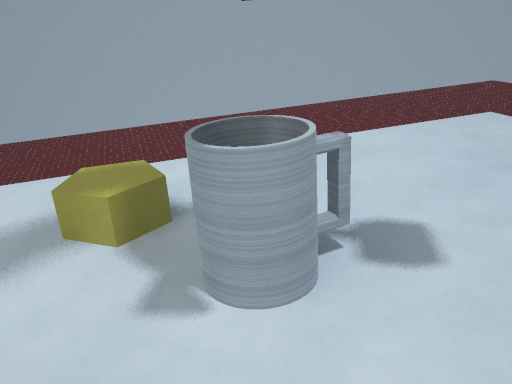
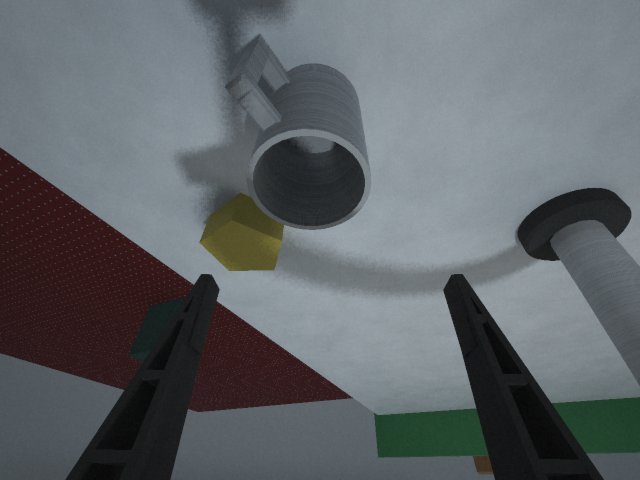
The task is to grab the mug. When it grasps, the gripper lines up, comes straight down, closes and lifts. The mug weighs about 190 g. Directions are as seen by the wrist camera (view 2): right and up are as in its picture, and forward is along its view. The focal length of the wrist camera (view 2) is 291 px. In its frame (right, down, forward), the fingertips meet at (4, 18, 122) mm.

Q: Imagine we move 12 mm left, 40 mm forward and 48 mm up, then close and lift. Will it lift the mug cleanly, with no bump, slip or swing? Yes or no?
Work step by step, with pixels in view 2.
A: Open fingertips: (220, 186) and (393, 185)
Their height above the table: 93 mm
Way in: clear.
Between the pads: nothing. They close 2 mm short of it.
Answer: No
